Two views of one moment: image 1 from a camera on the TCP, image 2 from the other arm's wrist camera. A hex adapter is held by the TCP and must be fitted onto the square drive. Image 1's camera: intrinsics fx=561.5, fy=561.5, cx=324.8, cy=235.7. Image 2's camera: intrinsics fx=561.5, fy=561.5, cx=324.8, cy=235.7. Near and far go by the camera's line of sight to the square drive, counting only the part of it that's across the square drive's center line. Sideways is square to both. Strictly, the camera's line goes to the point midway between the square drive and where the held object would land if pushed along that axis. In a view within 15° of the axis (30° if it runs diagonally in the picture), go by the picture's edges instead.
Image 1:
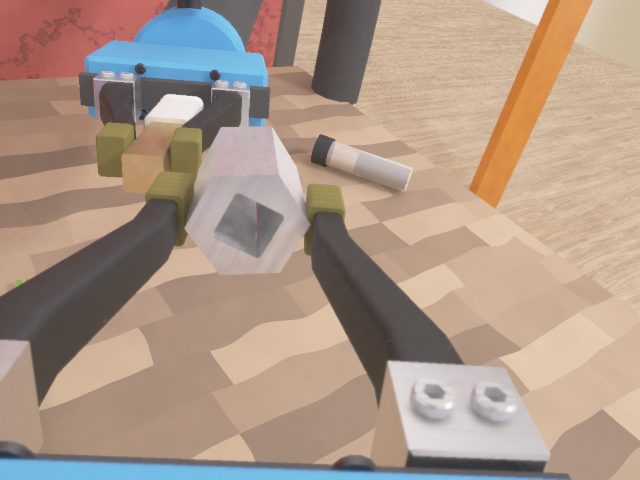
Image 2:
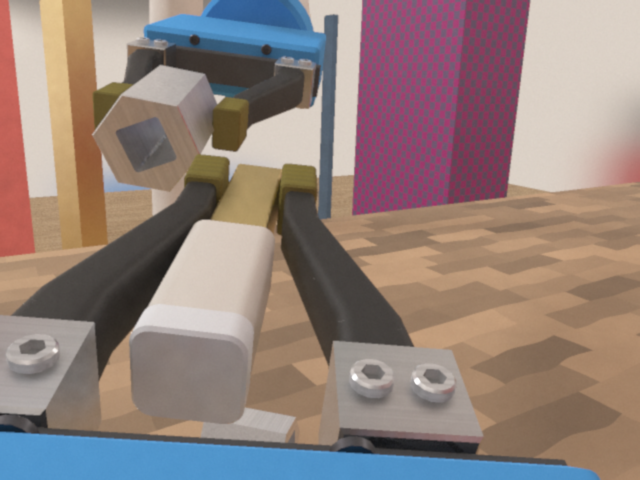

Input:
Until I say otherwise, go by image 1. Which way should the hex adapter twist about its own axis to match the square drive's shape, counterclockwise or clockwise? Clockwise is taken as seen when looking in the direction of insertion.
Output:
Counterclockwise
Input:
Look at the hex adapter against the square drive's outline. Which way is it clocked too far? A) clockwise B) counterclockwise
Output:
A
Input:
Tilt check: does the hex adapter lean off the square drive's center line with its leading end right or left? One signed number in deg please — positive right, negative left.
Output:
-3
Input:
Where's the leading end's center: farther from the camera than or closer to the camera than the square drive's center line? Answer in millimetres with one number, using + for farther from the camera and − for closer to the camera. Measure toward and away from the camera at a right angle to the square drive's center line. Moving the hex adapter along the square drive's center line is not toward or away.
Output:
-17.6
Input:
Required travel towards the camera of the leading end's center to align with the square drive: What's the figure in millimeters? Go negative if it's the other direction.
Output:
-17.6
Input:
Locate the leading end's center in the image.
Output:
[248, 167]
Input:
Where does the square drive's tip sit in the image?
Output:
[143, 174]
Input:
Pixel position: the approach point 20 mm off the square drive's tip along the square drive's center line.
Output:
[127, 198]
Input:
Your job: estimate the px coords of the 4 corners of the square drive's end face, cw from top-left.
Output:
[121, 153], [163, 156], [164, 195], [123, 192]
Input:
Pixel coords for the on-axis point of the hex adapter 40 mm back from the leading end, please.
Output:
[248, 220]
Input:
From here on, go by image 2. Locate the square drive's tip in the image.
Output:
[259, 187]
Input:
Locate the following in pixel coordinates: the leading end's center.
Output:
[146, 145]
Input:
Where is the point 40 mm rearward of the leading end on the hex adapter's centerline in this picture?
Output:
[177, 109]
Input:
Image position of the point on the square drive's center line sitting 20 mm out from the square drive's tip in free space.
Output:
[267, 163]
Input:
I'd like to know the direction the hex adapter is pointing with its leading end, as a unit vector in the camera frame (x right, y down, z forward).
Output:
[0.02, 0.45, -0.89]
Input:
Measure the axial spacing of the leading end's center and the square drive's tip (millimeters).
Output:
4.7 mm
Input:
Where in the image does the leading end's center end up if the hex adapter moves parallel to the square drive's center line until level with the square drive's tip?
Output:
[141, 150]
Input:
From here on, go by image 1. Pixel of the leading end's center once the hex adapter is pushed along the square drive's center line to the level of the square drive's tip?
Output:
[249, 163]
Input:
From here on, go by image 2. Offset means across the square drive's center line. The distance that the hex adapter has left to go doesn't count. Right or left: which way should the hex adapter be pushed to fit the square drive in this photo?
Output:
It should be pushed to the right.
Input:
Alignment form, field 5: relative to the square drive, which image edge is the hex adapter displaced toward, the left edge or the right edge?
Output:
Left edge
